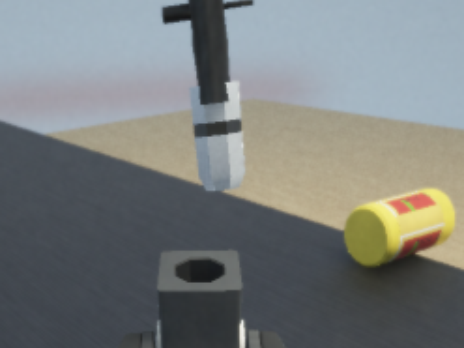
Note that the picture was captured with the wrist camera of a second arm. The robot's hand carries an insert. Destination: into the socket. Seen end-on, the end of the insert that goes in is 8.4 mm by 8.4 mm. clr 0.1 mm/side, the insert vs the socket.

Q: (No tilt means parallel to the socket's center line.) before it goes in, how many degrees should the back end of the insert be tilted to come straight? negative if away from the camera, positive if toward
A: +13°

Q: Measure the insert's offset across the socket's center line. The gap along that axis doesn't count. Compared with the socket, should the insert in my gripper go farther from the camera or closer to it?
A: It should go closer to the camera.

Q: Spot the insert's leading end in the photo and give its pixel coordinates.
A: [223, 188]

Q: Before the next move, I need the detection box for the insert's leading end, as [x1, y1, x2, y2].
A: [206, 185, 239, 191]

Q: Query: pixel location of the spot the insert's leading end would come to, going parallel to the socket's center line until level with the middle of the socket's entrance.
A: [222, 237]

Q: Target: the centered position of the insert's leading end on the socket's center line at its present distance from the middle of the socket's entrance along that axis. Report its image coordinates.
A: [198, 216]
